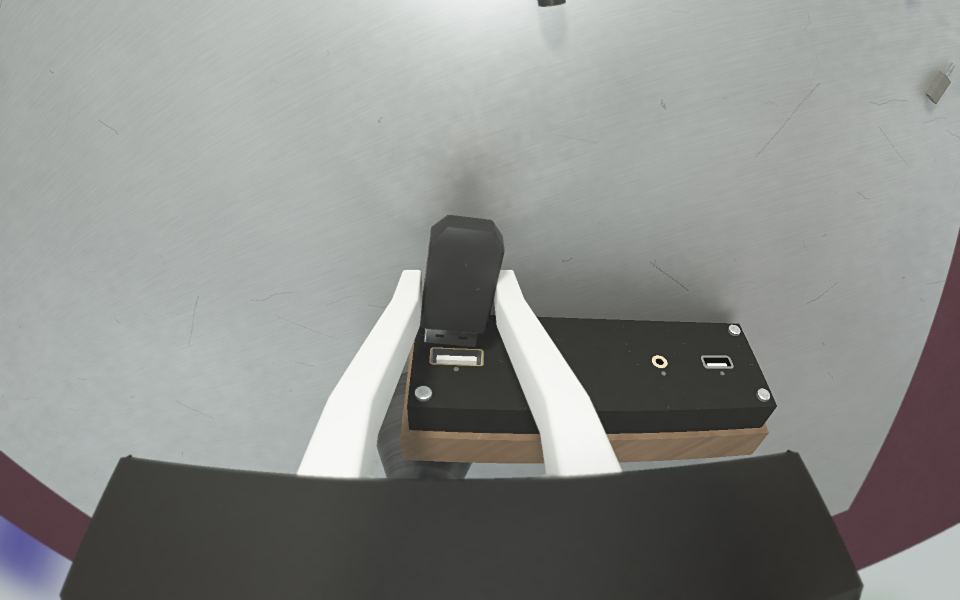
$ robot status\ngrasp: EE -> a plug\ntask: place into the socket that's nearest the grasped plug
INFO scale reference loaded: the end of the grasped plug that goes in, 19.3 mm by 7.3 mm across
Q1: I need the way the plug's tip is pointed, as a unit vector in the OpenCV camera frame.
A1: [-0.16, 0.77, 0.62]

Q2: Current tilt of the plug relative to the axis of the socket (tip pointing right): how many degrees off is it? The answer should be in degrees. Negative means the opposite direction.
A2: -6.0

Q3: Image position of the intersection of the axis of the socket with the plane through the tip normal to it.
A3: x=457, y=341

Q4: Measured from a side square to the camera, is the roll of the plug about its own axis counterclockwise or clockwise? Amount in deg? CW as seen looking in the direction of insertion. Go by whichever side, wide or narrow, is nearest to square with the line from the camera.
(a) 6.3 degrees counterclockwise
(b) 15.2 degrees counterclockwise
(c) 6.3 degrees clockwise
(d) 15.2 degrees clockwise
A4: a

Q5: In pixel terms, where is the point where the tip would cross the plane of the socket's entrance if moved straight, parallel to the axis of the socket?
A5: x=449, y=353

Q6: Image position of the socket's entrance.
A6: x=456, y=356

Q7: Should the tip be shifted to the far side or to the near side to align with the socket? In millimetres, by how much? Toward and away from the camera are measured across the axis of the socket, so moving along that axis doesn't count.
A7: Near side, 1.4 mm

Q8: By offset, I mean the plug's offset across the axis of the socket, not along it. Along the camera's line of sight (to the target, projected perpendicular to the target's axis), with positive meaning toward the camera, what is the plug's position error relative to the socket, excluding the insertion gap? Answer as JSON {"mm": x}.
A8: {"mm": -1.4}

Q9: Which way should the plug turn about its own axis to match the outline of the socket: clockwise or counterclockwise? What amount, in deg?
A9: Clockwise, 1.6 degrees

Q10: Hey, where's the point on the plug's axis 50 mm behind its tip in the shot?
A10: x=469, y=224

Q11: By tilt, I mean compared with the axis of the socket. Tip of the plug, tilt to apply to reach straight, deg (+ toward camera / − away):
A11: -2.4°

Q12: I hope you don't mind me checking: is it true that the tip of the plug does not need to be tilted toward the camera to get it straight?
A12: Yes
